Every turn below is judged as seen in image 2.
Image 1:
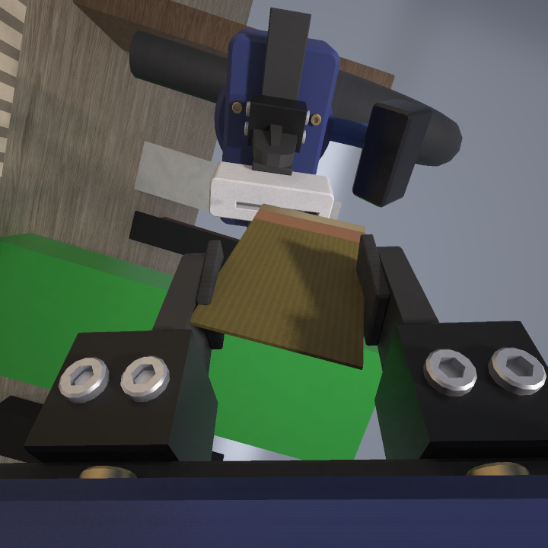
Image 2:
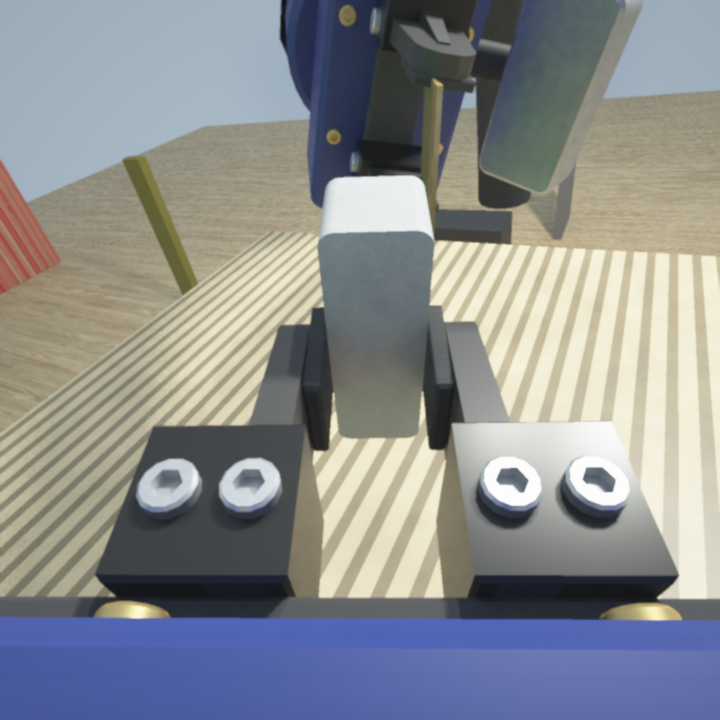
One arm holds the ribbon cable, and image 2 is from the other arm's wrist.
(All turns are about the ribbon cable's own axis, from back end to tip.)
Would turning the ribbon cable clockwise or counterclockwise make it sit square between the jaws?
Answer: Clockwise

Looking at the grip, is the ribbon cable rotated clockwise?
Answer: No

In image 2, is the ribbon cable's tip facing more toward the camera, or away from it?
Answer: Toward
